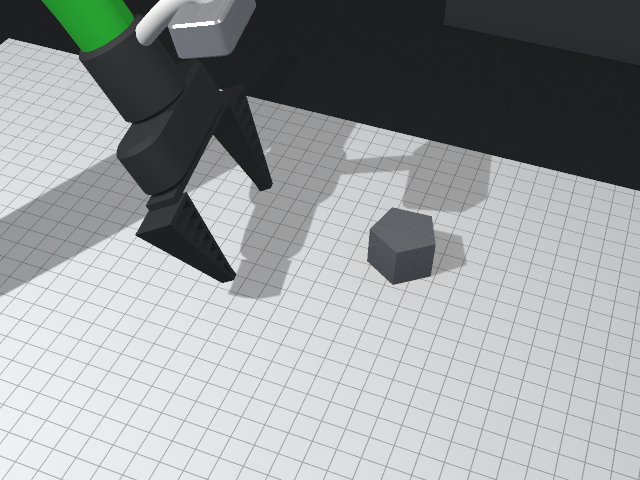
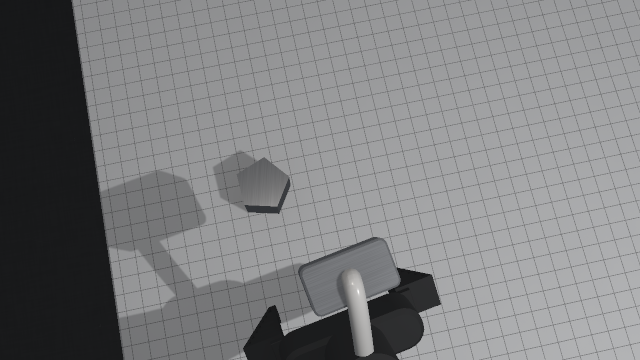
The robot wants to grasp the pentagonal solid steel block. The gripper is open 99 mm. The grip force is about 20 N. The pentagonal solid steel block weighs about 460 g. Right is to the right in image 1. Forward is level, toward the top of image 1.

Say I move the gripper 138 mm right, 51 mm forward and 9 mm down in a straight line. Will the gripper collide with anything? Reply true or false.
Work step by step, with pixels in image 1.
Path of the gripper's tip: [249, 230] to [422, 199]
Height above the table: 27 mm to 17 mm
After 112 mm, a finger hits the pentagonal solid steel block at [377, 246].
Answer: true
